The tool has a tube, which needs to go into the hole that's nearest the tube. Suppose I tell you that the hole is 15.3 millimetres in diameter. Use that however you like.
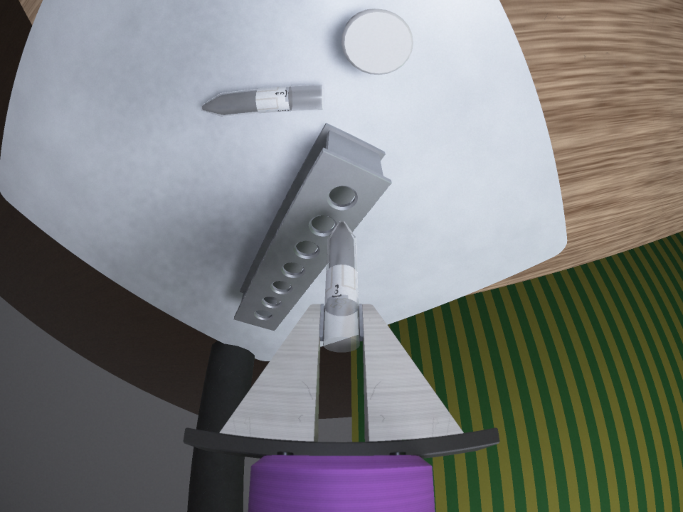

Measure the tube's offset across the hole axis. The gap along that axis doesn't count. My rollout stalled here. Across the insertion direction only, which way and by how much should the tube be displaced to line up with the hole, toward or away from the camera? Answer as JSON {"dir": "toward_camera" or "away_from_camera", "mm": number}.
{"dir": "toward_camera", "mm": 5.6}
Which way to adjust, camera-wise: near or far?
Near.
